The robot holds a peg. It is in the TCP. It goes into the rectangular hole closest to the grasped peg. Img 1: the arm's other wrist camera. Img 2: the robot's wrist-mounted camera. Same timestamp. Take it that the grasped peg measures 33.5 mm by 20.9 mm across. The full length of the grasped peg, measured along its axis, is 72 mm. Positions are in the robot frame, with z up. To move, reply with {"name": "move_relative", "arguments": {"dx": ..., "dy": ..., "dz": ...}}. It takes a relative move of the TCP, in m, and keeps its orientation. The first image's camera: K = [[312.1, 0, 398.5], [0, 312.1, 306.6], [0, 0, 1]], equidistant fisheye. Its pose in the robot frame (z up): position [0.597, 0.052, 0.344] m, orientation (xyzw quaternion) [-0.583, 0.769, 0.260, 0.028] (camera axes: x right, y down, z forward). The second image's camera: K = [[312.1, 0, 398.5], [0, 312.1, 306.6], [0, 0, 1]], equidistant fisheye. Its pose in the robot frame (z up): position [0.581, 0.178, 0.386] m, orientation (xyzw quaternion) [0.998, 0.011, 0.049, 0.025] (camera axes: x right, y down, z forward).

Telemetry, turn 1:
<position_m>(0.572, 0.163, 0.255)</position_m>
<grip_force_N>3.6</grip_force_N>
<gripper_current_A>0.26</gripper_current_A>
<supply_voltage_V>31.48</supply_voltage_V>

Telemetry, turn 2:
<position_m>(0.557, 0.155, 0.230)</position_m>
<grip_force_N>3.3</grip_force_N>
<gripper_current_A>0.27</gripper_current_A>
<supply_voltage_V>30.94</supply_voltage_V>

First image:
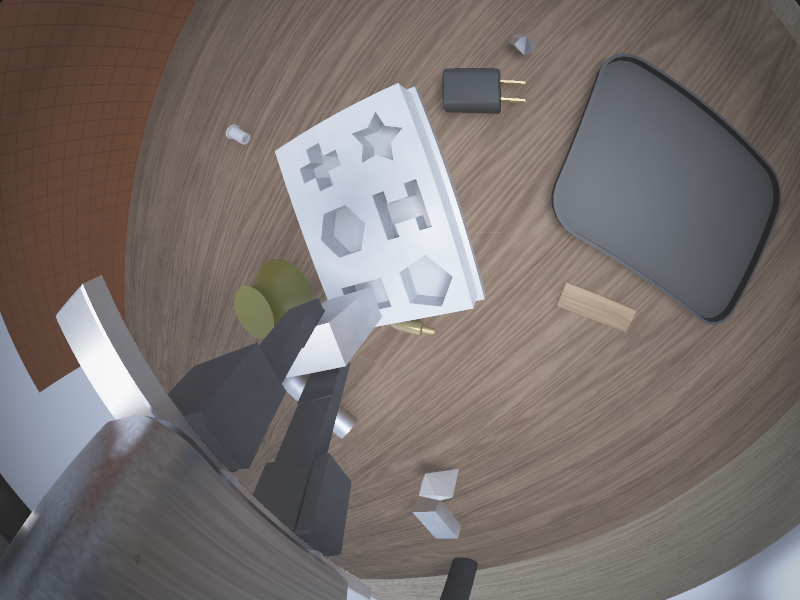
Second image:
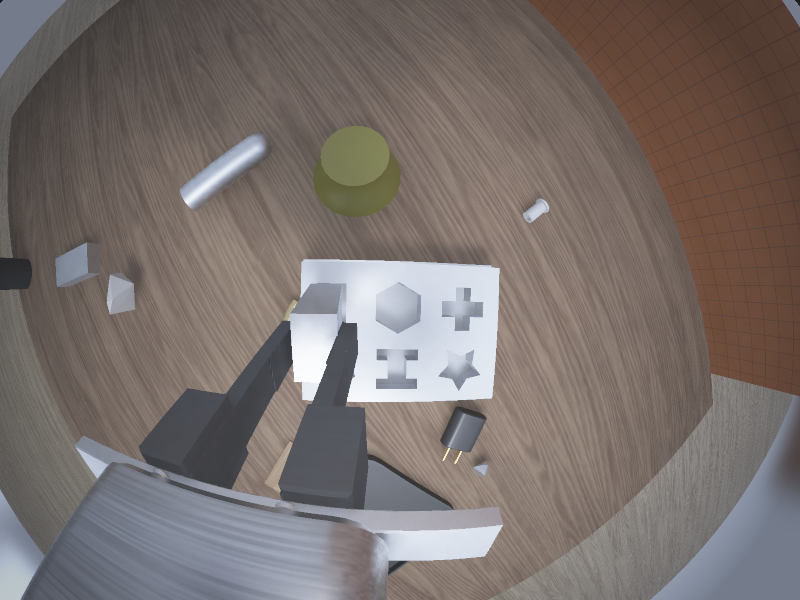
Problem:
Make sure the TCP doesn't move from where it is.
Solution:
{"name": "move_relative", "arguments": {"dx": 0.000, "dy": 0.000, "dz": 0.000}}
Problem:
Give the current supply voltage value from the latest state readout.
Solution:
30.94 V
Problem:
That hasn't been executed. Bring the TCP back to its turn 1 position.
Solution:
{"name": "move_relative", "arguments": {"dx": 0.015, "dy": 0.008, "dz": 0.025}}
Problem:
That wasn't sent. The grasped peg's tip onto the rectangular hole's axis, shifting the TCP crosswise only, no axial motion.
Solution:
{"name": "move_relative", "arguments": {"dx": 0.001, "dy": 0.000, "dz": 0.000}}
